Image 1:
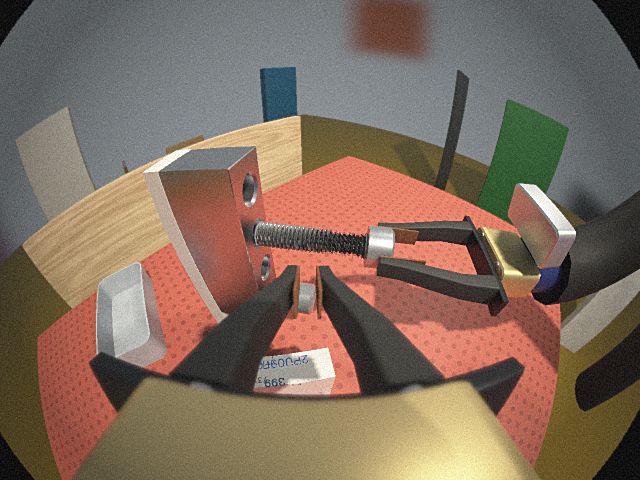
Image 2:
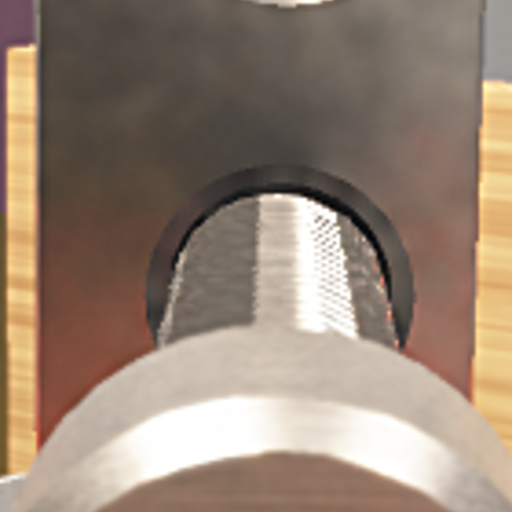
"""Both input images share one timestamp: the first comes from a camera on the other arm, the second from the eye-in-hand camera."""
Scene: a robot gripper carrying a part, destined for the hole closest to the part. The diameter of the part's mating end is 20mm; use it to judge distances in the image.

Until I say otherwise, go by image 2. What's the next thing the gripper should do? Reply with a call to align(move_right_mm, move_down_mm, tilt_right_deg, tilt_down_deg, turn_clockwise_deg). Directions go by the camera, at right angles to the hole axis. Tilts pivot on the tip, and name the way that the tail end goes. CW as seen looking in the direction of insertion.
align(0.3, 0.2, 0, 0, 0)
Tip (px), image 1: (258, 233)
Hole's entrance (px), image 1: (258, 233)
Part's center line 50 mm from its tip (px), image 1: (322, 240)
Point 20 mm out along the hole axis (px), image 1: (282, 236)
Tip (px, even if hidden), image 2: (277, 295)
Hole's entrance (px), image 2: (280, 297)
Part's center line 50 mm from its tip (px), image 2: (276, 439)
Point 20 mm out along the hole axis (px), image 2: (279, 345)
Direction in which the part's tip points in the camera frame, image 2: [-0.02, -0.19, 0.98]
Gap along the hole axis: 0 mm
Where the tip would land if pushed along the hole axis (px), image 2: (277, 295)
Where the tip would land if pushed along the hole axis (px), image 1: (258, 233)

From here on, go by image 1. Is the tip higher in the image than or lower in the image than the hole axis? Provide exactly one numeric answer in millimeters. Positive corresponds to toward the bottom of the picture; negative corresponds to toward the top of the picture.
0
